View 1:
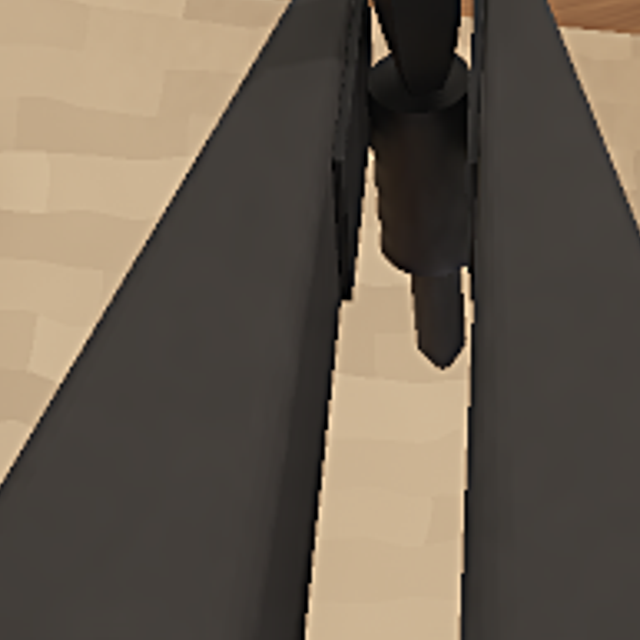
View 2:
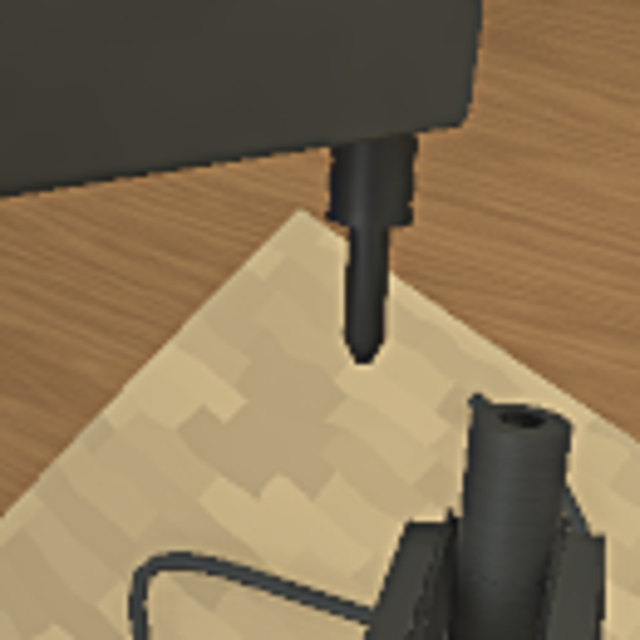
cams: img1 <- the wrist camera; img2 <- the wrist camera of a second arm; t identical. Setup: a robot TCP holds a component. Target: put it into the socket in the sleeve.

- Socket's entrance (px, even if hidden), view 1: [602, 306]
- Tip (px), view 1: [443, 361]
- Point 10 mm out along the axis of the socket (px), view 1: [604, 228]
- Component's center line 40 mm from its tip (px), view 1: [414, 23]
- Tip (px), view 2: [363, 362]
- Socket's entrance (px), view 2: [521, 419]
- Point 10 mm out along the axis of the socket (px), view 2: [533, 330]
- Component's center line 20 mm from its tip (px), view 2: [371, 181]
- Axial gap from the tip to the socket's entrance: 2.6 mm
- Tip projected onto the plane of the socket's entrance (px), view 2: [361, 385]
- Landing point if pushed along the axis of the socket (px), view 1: [444, 382]
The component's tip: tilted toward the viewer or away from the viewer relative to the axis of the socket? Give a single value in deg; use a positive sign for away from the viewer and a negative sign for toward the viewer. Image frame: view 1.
3
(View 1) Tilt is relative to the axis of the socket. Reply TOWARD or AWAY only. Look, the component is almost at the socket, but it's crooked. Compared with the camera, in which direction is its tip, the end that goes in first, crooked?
AWAY
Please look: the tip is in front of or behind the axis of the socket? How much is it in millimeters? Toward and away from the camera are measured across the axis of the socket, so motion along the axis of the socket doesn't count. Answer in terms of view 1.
In front, 10.0 mm
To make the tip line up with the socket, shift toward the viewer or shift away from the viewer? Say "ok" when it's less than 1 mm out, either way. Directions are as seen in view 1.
Away
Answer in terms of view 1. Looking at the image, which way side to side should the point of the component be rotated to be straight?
Left
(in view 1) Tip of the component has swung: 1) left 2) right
2
